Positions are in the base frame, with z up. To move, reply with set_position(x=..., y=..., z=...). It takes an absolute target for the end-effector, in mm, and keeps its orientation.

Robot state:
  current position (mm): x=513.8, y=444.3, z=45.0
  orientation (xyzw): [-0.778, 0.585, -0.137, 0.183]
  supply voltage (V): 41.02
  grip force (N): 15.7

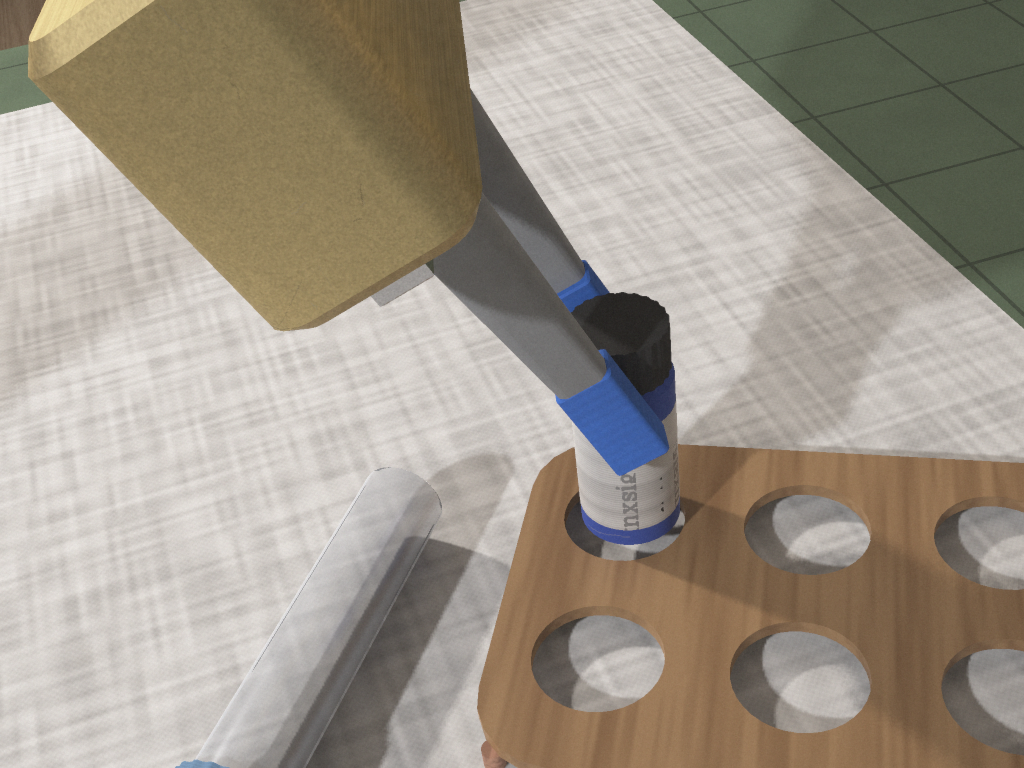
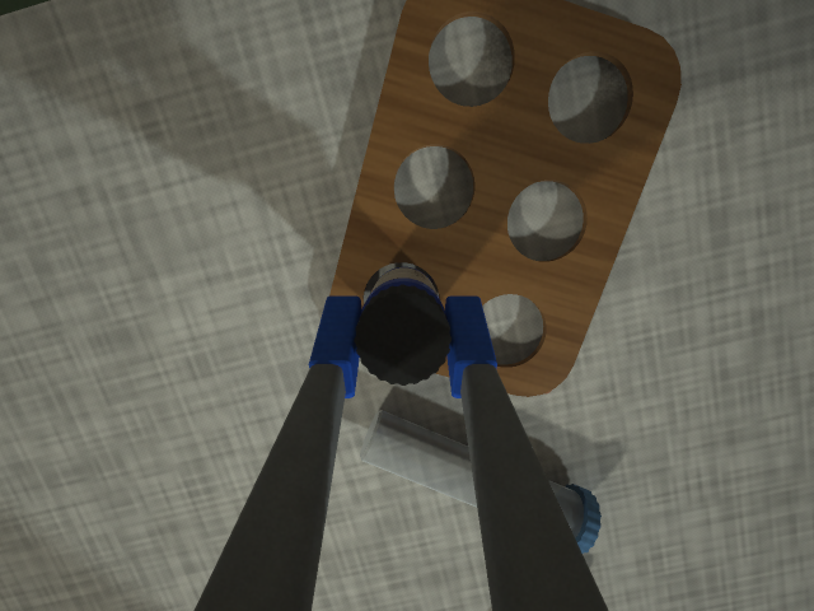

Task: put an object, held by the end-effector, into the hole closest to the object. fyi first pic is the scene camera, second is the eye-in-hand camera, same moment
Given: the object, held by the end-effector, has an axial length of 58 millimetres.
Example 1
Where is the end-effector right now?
x=513.8, y=444.3, z=45.0
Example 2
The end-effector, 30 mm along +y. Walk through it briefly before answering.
Now at x=513.8, y=444.3, z=45.0
Move by x=0.0, y=30.0, z=0.0
x: 513.8 + 0.0 = 513.8
y: 444.3 + 30.0 = 474.3
z: 45.0 + 0.0 = 45.0
Final answer: set_position(x=513.8, y=474.3, z=45.0)
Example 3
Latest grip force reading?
15.7 N
